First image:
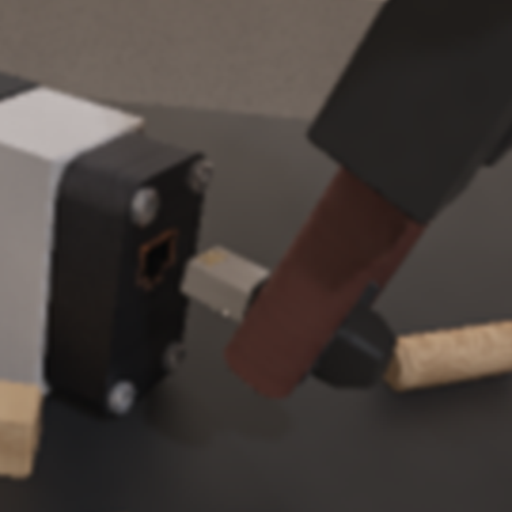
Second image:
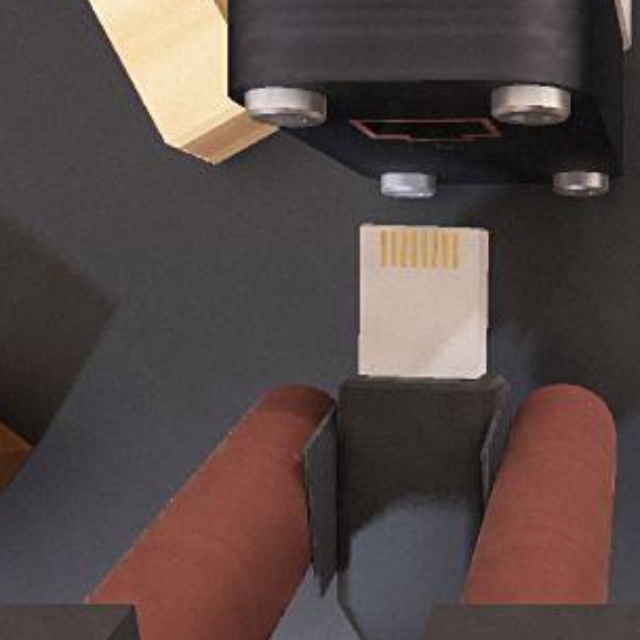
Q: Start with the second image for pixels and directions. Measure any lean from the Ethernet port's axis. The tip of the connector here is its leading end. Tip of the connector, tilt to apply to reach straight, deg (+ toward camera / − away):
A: -6°

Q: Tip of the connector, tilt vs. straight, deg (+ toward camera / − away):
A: 6°
